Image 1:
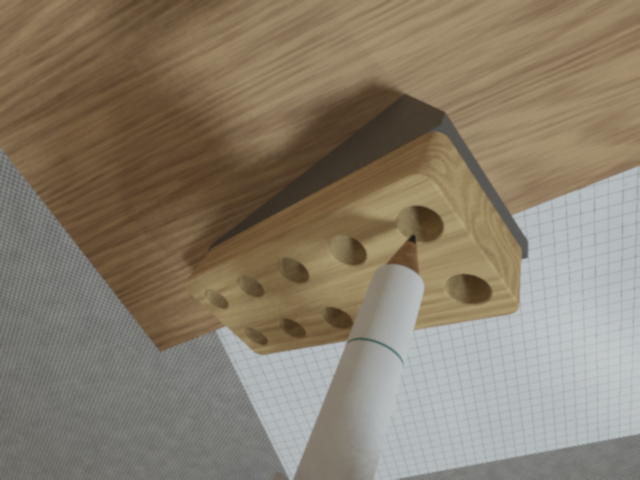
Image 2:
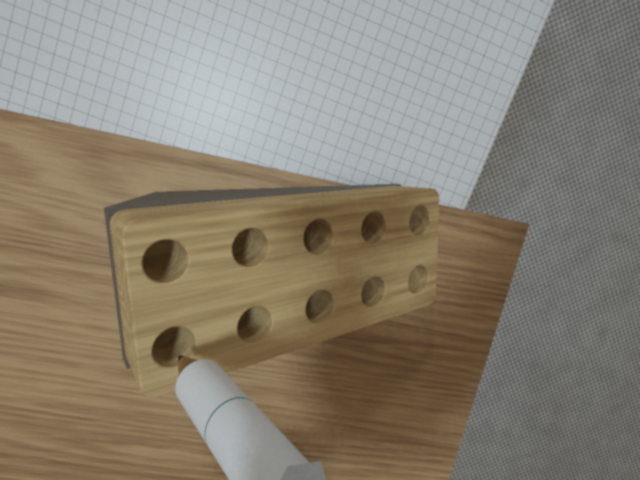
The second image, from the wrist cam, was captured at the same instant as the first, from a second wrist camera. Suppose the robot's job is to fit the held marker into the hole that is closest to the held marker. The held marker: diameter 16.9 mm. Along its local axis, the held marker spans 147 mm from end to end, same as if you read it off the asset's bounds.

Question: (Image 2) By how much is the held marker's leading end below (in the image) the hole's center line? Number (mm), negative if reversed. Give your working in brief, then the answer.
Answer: Leading end at (179, 357), hole at (174, 347)
Gap along the axis ≈ 7.6 mm
Pushed straight in, it lands at (174, 349)
Its miss has a component of 2.2 px down in the image
Scale that way ≈ 2.23 px/mm
Offset = 2.2 / 2.23 = 1.0 mm
Answer: +1.0

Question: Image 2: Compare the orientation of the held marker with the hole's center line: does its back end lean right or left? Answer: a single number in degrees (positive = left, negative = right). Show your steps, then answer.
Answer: Leading end at (179, 357)
50 mm back along its center line: (229, 420)
If it were straight, that would be at (227, 423)
The difference has a component of 2.3 px right
At about 3.36 px/mm, that's 2.3 / 3.36 = 0.7 mm
Its back end leans asin(0.7 / 50) = 1° that way, so its leading end points left
Answer: -1
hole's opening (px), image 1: (418, 225)
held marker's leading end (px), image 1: (413, 236)
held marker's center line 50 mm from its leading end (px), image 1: (375, 350)
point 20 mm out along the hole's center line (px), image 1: (407, 260)
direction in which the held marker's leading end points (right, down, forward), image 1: [0.38, -0.64, 0.66]
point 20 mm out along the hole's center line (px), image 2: (189, 367)
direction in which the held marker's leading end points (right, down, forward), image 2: [-0.57, -0.13, 0.81]
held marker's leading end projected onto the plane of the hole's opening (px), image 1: (417, 223)
